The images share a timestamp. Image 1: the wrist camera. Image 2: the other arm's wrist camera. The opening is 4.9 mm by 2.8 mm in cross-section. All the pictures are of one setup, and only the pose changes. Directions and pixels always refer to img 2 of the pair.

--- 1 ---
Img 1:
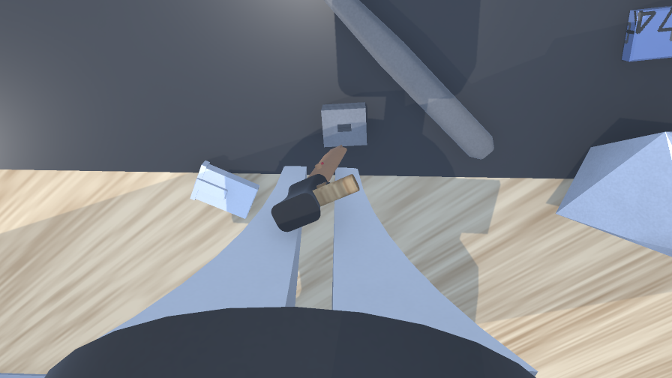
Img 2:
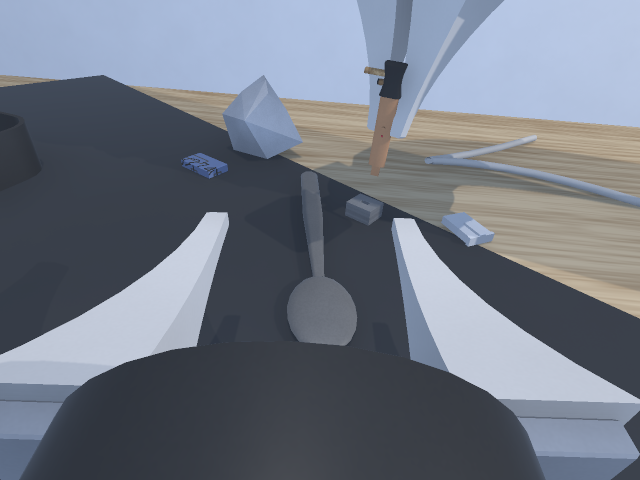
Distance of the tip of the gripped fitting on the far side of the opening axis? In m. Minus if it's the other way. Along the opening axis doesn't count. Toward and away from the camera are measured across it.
0.0009

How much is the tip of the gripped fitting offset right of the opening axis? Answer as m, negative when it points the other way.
0.0029

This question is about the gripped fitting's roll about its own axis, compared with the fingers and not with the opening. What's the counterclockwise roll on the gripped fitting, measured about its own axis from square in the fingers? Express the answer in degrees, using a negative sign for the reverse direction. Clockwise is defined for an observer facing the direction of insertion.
28

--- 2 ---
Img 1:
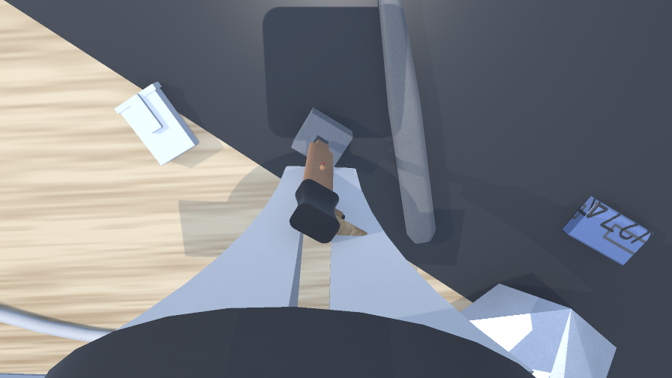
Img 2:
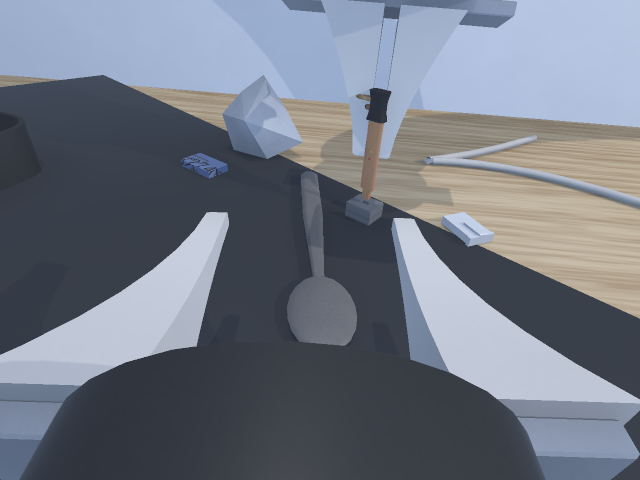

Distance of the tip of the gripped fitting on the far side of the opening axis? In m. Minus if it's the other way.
0.0000

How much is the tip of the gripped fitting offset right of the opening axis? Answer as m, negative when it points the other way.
0.0000

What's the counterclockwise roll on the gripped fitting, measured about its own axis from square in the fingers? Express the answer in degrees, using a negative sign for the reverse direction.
-30
